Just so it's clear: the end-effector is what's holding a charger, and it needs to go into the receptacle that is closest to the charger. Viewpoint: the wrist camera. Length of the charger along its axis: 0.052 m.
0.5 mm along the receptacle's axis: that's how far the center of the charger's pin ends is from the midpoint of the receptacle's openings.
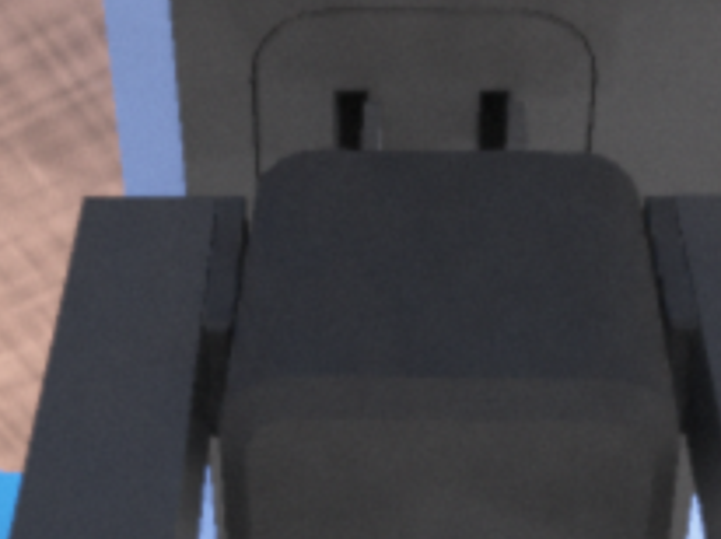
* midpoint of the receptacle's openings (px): (423, 128)
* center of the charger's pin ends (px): (444, 130)
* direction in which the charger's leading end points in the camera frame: [0.02, -0.56, 0.83]
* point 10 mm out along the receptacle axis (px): (424, 192)
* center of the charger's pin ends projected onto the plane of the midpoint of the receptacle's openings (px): (444, 127)

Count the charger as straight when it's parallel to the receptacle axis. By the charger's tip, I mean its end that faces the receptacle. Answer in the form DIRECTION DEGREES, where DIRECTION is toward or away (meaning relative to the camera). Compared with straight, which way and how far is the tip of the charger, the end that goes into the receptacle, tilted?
away 4.0

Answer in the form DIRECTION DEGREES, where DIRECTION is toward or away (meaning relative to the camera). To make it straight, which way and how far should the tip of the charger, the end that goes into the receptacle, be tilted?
toward 4.0
